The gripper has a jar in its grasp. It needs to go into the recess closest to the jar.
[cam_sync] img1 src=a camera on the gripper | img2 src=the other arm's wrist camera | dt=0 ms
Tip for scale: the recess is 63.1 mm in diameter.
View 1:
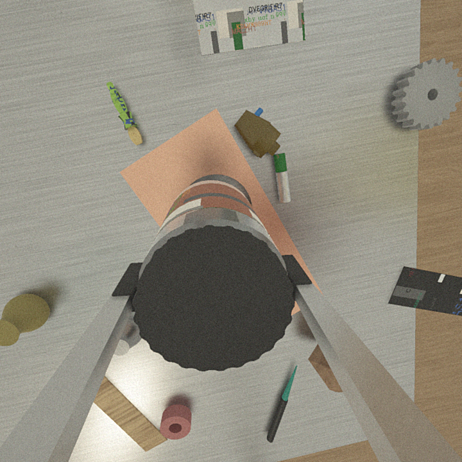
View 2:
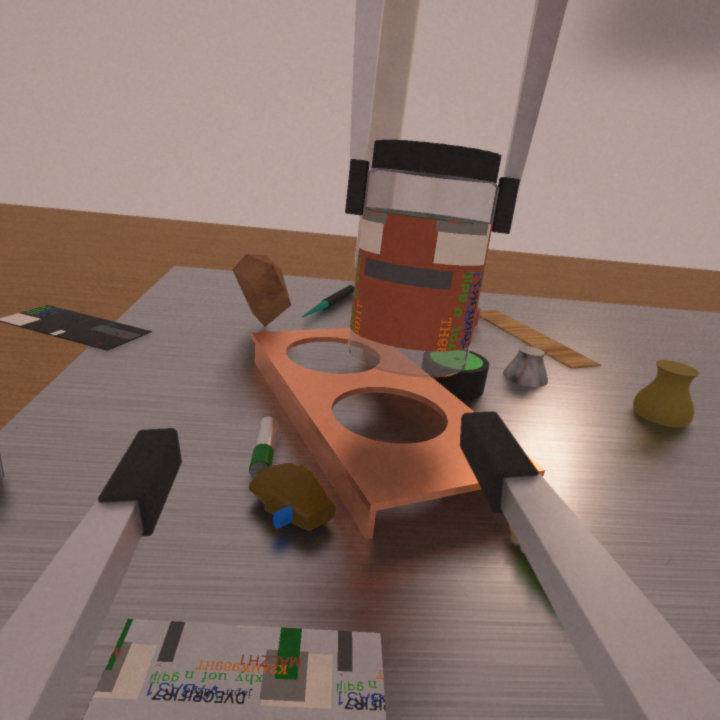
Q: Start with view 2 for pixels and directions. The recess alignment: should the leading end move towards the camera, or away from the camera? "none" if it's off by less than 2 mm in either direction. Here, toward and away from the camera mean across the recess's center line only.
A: none
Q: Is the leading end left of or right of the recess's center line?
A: right
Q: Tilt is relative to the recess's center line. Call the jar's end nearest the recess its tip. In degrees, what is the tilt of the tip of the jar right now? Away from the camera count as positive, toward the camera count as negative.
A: -5.2°
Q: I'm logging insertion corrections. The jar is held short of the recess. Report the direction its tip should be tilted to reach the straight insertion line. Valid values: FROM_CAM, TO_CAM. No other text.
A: FROM_CAM
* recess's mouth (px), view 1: (216, 211)
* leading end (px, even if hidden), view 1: (211, 221)
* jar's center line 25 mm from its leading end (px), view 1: (212, 234)
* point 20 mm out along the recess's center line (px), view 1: (217, 216)
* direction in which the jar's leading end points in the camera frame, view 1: [-0.08, -0.35, 0.93]
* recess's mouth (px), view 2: (389, 412)
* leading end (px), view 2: (406, 358)
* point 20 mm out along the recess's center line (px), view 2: (394, 379)
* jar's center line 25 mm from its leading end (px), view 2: (413, 311)
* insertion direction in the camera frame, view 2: [-0.10, 0.92, 0.38]
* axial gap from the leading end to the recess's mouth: 32.2 mm
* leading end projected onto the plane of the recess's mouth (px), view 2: (398, 412)
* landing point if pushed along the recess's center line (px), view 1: (211, 213)
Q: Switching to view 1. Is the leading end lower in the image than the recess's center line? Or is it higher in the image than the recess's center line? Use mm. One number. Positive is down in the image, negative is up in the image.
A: 1.2
